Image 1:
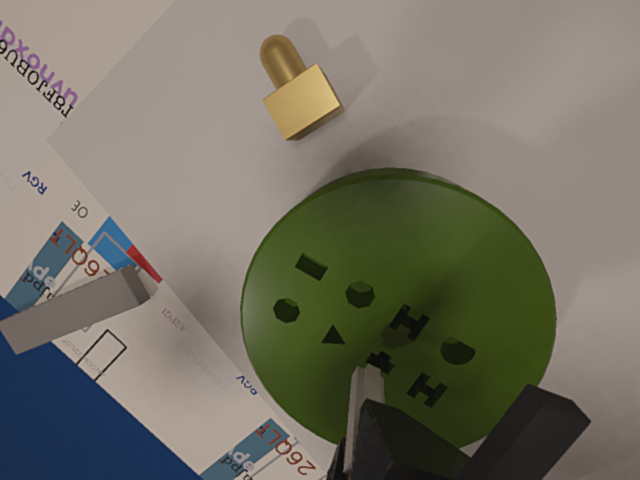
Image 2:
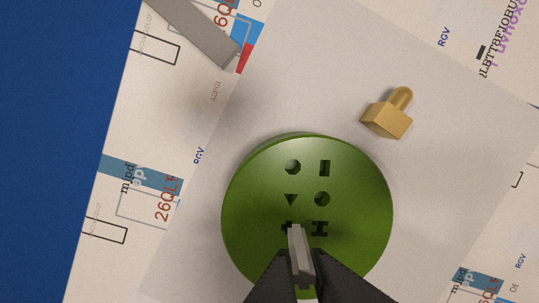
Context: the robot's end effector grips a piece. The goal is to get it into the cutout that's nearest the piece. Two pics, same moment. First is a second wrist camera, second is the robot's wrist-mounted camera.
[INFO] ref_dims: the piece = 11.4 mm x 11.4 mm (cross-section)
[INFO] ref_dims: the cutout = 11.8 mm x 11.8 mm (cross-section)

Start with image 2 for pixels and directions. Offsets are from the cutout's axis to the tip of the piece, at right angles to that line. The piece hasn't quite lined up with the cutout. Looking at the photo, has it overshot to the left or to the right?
It has overshot to the right.
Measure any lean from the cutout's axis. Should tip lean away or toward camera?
away
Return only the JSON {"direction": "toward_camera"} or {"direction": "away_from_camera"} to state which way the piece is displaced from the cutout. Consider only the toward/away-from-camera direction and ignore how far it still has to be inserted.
{"direction": "toward_camera"}
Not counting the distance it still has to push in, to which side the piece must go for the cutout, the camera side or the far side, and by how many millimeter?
To the far side, 5.9 mm.
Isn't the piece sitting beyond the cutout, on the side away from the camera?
No
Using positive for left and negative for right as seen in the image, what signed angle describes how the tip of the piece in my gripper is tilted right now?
-4°
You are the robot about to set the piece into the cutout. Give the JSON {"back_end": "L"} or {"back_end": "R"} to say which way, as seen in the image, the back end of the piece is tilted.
{"back_end": "L"}
